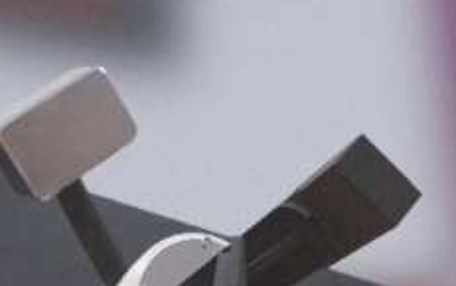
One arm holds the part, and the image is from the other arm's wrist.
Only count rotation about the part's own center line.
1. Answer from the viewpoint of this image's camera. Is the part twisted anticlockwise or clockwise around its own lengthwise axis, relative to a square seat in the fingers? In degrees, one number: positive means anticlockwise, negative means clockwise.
7.3
